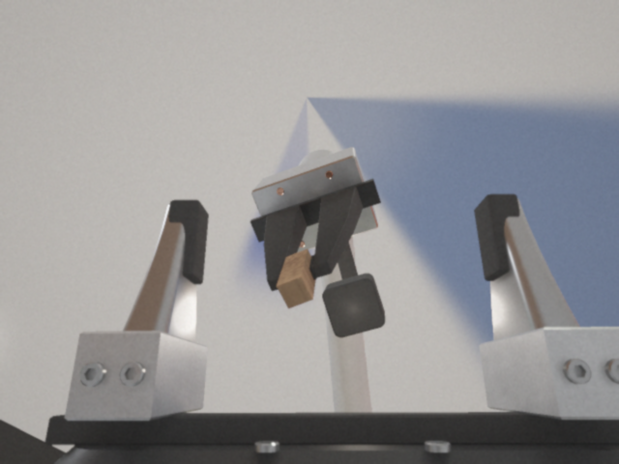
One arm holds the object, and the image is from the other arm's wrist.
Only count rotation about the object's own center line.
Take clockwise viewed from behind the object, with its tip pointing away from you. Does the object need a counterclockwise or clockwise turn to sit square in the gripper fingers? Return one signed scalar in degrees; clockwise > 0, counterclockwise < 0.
-5
